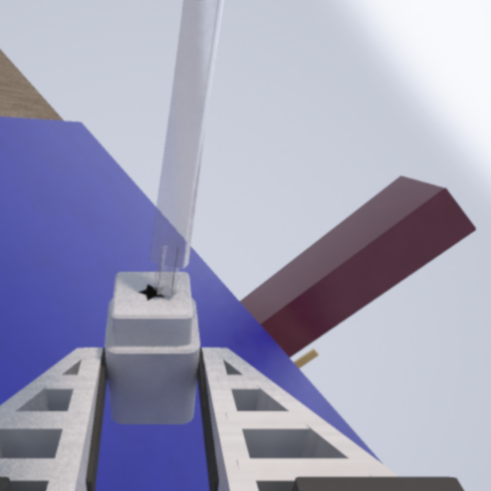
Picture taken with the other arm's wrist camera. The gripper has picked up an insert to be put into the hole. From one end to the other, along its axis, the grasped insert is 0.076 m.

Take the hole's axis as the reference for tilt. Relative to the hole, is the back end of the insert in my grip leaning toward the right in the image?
Yes

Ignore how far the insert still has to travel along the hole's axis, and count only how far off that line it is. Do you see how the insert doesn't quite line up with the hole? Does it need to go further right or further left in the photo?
It needs to go further left.

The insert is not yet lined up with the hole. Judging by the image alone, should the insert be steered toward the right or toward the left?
Toward the left

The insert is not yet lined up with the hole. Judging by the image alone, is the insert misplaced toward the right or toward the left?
Toward the right

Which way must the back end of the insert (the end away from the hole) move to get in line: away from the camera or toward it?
Toward it

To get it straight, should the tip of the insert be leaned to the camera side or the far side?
Lean it 12.7° to the far side.

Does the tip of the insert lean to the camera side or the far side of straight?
It leans to the camera side, by 12.7°.

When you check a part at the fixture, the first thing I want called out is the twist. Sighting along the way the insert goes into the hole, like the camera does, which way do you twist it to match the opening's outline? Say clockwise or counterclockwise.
counterclockwise
